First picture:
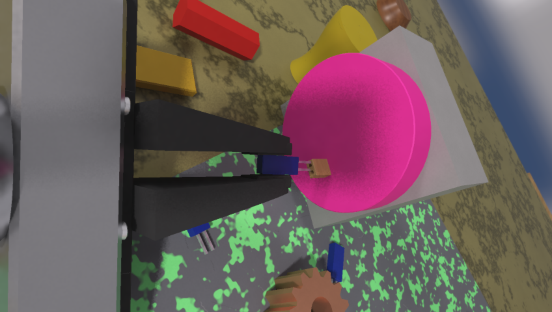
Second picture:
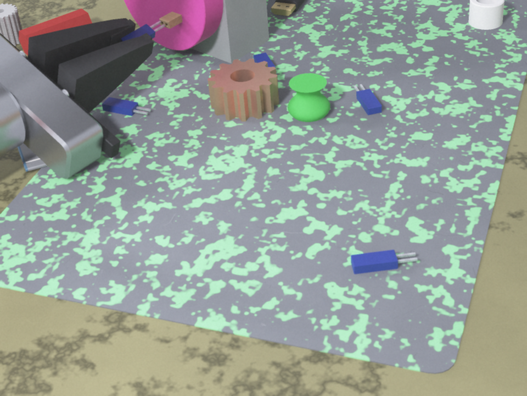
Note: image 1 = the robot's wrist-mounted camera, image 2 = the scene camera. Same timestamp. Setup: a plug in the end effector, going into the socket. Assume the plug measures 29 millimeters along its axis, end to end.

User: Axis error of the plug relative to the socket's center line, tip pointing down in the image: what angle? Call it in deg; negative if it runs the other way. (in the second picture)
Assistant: -2
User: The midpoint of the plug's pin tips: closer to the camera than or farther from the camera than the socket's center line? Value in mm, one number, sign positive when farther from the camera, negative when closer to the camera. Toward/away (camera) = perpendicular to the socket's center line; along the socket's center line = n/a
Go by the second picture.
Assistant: 1
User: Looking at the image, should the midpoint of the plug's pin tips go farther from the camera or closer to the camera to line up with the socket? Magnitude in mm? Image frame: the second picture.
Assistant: 1 mm closer
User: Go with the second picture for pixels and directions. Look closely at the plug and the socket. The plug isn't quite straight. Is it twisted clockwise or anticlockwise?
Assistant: clockwise
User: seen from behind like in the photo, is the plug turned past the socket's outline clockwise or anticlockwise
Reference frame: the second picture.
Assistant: clockwise
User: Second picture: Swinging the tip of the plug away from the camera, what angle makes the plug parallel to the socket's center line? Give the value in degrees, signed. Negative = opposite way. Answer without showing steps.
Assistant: 6
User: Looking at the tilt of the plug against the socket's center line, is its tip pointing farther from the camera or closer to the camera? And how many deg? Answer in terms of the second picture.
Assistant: 6° closer
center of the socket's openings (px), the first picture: [310, 168]
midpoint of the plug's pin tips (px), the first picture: [310, 166]
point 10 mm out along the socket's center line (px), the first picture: [296, 168]
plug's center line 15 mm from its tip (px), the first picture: [285, 165]
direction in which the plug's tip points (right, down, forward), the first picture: [0.79, 0.04, 0.61]
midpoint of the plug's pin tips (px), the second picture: [162, 23]
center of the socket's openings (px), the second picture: [164, 23]
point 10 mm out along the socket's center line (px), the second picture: [151, 30]
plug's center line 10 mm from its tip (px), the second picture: [149, 31]
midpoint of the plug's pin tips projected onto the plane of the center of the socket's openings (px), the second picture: [162, 23]
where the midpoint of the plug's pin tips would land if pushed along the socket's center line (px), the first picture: [310, 166]
